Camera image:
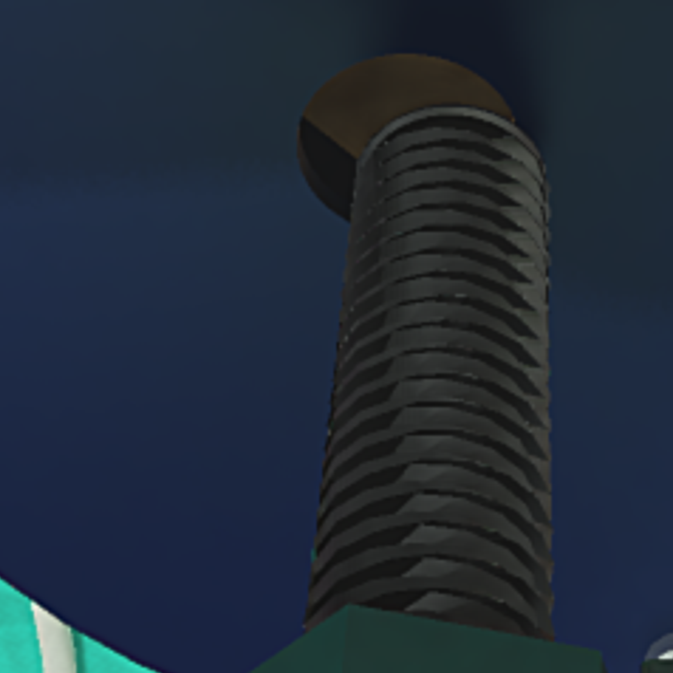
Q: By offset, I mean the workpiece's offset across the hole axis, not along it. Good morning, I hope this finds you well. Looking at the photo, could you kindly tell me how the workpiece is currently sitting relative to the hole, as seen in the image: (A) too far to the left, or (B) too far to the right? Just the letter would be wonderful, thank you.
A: B
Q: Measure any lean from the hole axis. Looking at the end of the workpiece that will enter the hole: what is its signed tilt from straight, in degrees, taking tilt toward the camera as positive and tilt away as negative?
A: 2°
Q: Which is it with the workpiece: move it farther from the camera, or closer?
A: Move it closer to the camera, 0.7 mm.
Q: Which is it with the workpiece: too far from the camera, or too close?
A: Too far from the camera, 0.7 mm.
